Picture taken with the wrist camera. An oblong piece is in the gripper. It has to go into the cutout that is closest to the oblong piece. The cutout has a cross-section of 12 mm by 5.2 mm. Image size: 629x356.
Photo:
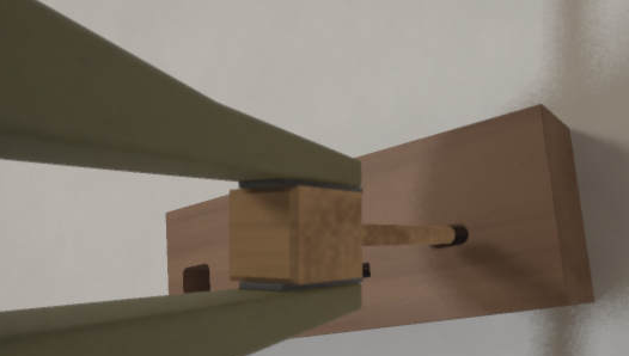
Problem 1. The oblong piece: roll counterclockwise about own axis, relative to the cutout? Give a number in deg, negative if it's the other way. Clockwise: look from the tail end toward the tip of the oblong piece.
-10
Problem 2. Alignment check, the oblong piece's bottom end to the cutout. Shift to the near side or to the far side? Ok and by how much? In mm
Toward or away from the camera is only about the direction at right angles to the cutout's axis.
0 mm
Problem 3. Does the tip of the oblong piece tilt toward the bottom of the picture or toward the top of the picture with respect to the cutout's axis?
up
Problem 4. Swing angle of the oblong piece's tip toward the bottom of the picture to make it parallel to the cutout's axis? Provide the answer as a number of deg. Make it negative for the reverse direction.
+4
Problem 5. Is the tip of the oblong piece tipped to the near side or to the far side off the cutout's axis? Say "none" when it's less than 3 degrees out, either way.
none
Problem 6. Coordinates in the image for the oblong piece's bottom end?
[435, 235]
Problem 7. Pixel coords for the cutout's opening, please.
[448, 236]
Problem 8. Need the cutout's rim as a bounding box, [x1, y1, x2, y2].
[429, 225, 467, 248]
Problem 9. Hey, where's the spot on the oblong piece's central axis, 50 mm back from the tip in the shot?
[286, 235]
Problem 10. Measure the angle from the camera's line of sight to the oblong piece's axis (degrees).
31 degrees
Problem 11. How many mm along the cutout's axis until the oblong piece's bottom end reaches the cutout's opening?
6 mm
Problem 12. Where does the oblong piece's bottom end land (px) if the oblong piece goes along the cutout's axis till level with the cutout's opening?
[448, 236]
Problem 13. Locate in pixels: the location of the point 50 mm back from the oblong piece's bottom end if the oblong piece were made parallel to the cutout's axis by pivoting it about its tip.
[285, 212]
